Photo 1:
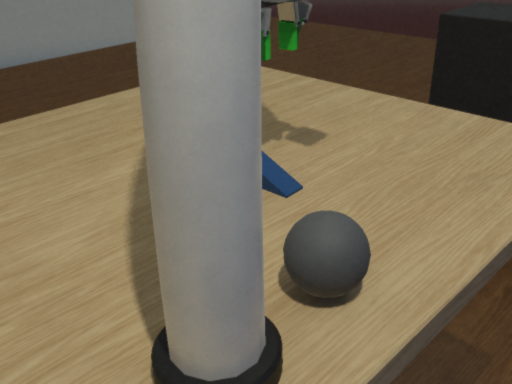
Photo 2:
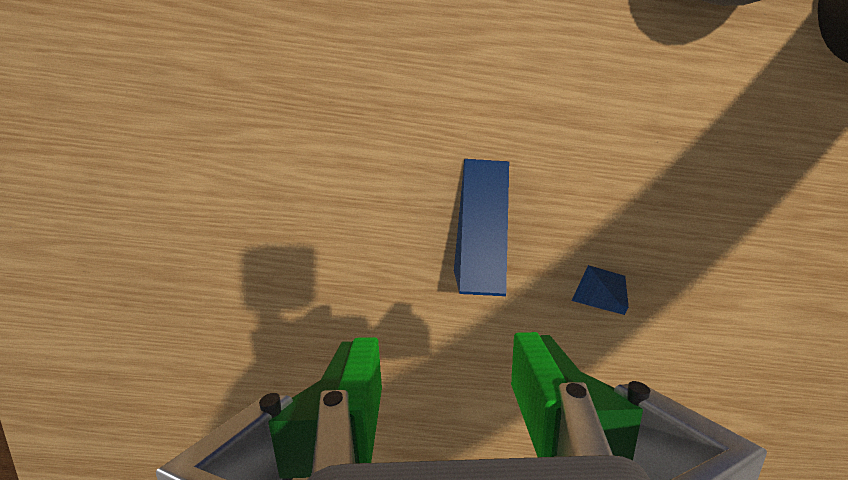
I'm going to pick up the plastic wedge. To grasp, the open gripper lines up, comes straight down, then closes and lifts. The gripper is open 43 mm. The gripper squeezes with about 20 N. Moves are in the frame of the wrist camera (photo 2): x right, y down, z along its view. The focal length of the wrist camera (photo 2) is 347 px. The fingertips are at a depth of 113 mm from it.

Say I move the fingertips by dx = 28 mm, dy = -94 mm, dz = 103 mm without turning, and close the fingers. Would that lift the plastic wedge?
No

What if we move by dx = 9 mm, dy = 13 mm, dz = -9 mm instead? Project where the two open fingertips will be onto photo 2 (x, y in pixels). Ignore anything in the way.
[407, 417] and [550, 413]

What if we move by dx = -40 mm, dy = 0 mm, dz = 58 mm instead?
[313, 322] and [401, 319]
